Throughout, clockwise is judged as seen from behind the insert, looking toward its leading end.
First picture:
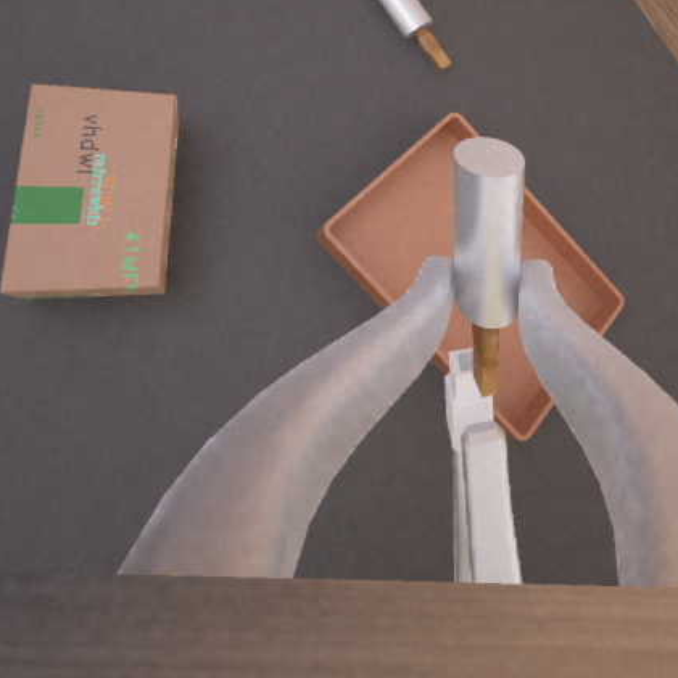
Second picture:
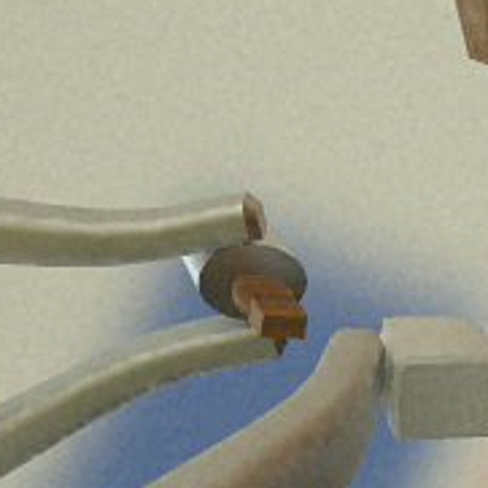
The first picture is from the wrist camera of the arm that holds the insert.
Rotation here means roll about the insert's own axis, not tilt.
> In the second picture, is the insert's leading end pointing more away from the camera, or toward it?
toward
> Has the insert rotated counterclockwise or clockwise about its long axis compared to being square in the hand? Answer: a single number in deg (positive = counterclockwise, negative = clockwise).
21
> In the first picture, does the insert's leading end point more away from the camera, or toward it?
away
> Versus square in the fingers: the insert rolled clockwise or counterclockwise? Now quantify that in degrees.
21 degrees counterclockwise
